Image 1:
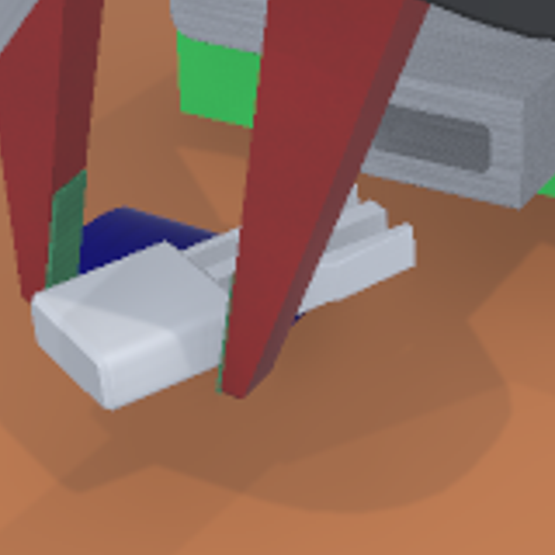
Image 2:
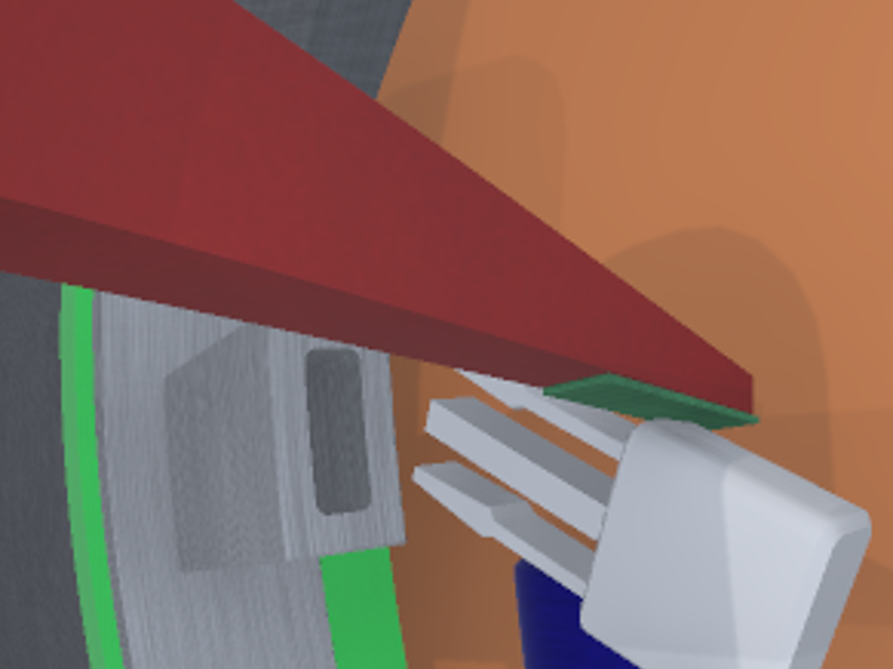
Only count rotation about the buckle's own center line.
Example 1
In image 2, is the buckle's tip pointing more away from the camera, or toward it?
away
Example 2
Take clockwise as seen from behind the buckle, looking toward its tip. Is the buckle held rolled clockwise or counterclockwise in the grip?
counterclockwise
